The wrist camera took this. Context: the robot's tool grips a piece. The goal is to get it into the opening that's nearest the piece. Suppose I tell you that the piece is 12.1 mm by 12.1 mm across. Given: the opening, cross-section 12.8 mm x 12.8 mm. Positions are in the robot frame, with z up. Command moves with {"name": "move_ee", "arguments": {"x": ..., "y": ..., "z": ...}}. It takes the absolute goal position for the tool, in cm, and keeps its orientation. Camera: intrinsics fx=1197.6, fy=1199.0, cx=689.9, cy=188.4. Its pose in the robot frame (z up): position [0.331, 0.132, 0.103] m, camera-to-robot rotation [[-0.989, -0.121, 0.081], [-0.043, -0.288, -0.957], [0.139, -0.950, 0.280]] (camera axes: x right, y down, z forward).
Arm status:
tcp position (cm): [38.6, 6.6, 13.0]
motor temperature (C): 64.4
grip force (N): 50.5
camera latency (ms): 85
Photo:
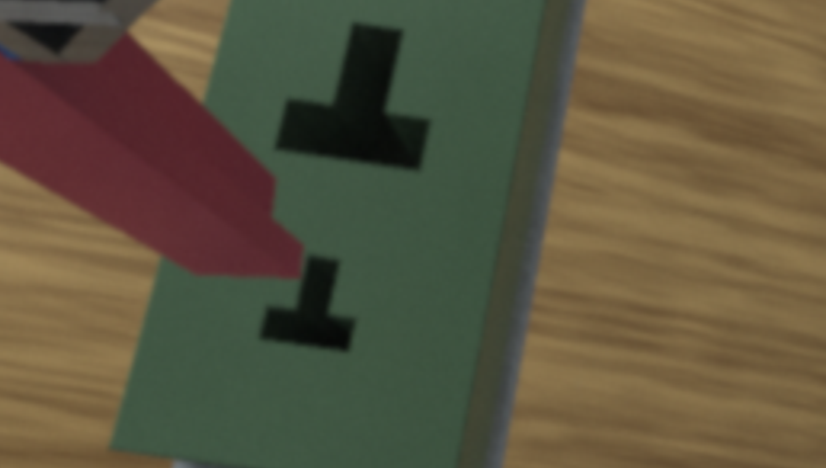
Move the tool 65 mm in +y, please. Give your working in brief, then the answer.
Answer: Now at [38.6, 6.6, 13.0]
Move by [0.0, 6.5, 0.0]
x: 38.6 + 0.0 = 38.6
y: 6.6 + 6.5 = 13.1
z: 13.0 + 0.0 = 13.0
Answer: {"name": "move_ee", "arguments": {"x": 38.6, "y": 13.1, "z": 13.0}}

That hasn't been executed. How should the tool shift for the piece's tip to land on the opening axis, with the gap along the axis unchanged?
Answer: {"name": "move_ee", "arguments": {"x": 38.6, "y": 6.6, "z": 12.7}}
